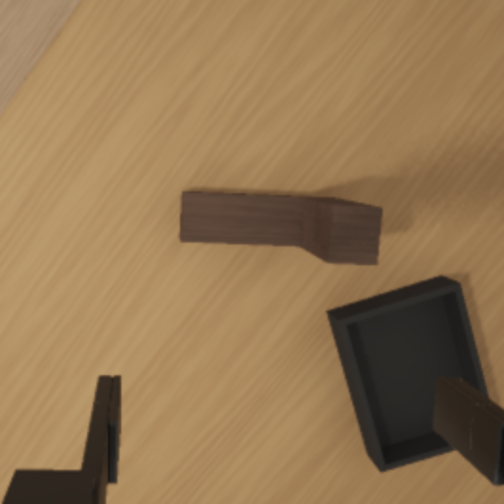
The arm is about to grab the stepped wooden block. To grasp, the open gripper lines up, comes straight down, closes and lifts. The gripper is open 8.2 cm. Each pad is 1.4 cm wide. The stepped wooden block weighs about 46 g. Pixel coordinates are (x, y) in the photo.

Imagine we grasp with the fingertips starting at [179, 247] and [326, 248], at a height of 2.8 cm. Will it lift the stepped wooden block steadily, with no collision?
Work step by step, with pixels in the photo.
Way in: a finger hits the stepped wooden block at [356, 248].
Answer: No
